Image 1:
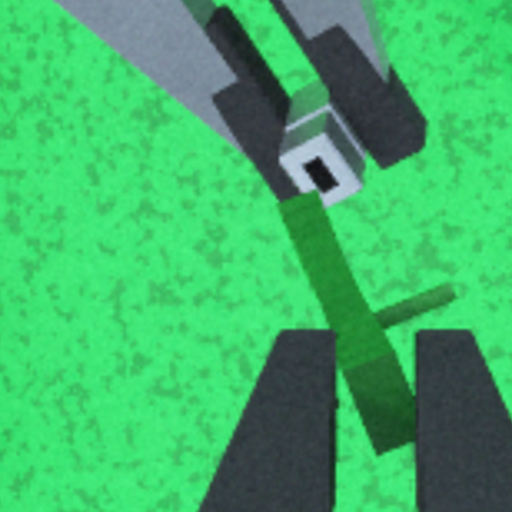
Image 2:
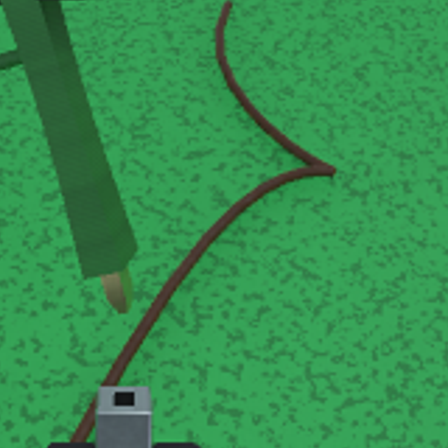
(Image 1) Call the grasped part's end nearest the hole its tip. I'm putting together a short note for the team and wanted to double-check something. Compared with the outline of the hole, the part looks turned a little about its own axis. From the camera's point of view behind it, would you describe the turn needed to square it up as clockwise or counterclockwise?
Counterclockwise
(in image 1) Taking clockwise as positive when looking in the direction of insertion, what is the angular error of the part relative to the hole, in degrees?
13°
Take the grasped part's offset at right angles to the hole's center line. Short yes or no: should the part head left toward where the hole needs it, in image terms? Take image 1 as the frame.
No
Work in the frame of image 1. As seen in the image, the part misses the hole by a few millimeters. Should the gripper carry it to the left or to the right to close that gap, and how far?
To the right, 2 mm
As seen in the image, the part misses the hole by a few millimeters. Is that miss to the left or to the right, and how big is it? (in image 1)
To the left, 2 mm
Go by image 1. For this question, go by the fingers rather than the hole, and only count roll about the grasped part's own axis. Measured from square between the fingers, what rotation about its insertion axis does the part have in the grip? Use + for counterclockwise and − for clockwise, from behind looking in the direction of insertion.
20°
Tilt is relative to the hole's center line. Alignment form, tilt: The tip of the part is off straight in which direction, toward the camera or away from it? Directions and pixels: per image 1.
The tip is off straight by 11° away from the camera.
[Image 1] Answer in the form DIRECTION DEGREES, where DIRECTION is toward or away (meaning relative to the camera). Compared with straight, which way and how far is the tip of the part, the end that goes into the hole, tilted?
away 11
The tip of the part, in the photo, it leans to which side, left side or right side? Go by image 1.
left
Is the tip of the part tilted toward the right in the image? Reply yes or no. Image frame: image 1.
no
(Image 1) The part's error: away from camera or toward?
Toward the camera.
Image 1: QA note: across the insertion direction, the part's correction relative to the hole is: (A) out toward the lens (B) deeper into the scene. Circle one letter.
B
